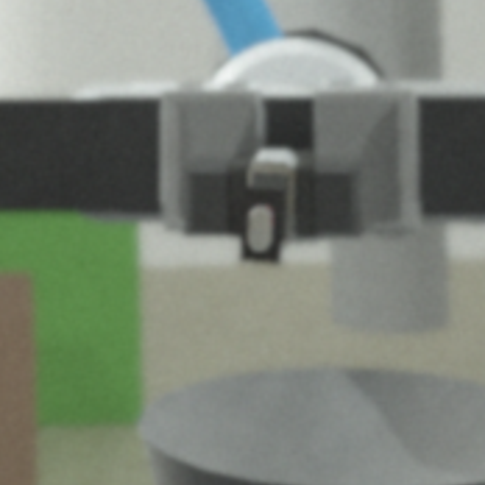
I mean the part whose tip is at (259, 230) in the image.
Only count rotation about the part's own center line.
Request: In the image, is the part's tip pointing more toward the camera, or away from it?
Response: toward

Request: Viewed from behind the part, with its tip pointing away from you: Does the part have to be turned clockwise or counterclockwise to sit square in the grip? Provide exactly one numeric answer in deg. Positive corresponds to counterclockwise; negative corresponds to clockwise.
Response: -4
